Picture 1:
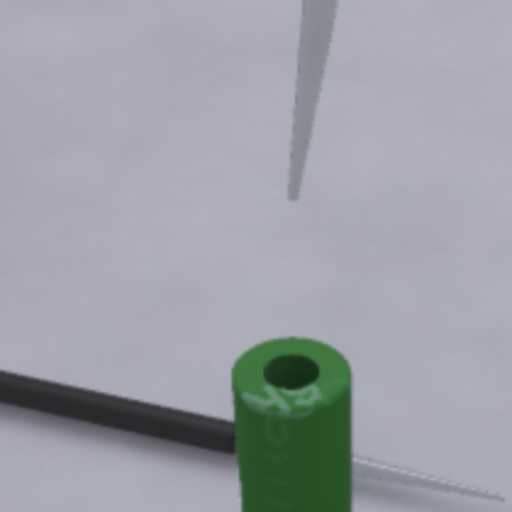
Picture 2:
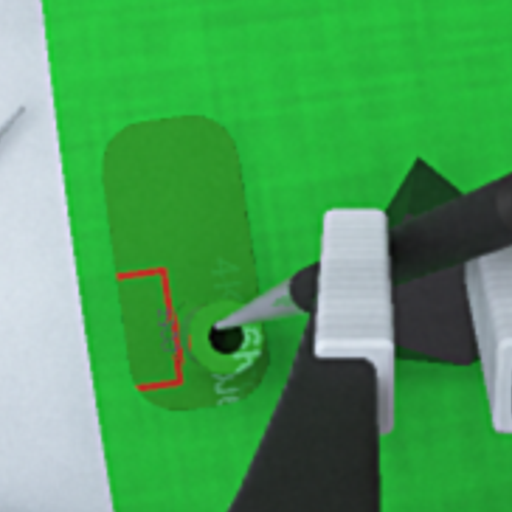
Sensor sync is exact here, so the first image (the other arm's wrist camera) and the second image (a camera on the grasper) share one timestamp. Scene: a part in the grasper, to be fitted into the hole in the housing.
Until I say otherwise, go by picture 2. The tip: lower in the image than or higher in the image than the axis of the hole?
higher
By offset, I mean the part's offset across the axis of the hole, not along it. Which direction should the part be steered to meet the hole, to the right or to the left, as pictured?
It should be steered to the right.
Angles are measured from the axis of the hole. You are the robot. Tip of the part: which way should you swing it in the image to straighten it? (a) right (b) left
a
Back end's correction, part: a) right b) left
b
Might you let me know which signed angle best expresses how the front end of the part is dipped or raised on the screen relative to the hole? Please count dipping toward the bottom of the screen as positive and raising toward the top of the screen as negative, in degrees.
+5.3°
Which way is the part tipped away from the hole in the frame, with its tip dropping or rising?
dropping
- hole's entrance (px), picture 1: (291, 371)
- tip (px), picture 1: (292, 197)
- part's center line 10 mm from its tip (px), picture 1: (303, 122)
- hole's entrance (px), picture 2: (226, 336)
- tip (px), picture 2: (218, 326)
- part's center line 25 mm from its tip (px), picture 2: (256, 311)
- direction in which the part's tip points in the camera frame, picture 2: [-0.32, 0.24, 0.92]
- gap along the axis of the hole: 22 mm
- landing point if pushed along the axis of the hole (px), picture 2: (211, 326)
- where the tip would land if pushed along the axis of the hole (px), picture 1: (298, 354)
